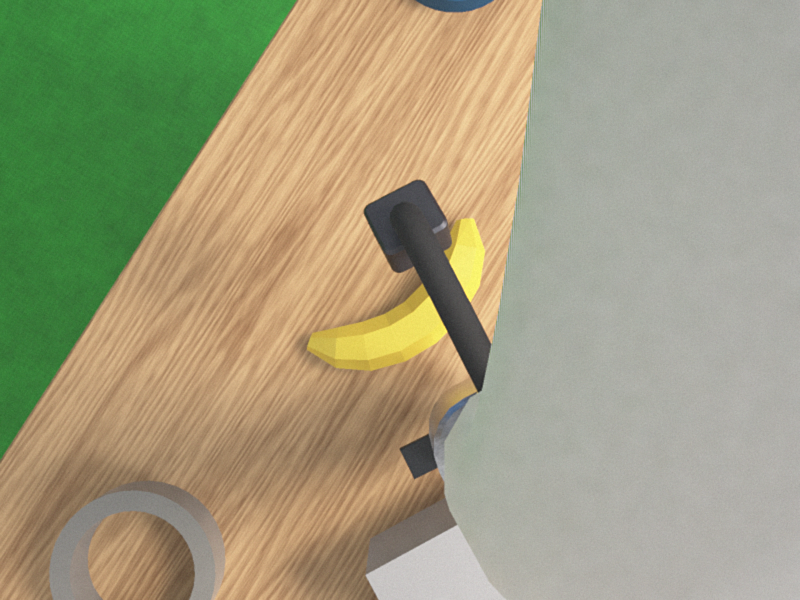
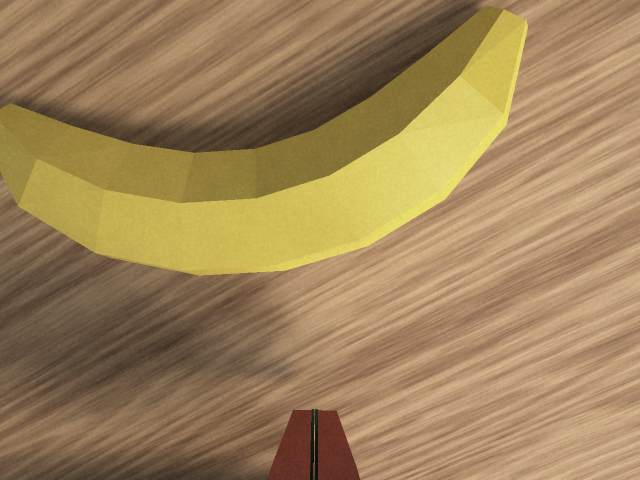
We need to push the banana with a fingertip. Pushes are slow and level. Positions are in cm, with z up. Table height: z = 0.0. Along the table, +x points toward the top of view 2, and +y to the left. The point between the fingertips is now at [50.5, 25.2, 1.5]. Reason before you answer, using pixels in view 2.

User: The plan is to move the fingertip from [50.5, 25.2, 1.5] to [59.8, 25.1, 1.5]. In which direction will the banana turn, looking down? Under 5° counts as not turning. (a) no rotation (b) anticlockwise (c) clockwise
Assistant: Center of mass: [264, 181]
Path: [314, 415] to [318, 87]
Looking along the push, its line passes 1.3 cm right of the center of mass.
Pushing on the right turns it counterclockwise.
Answer: b
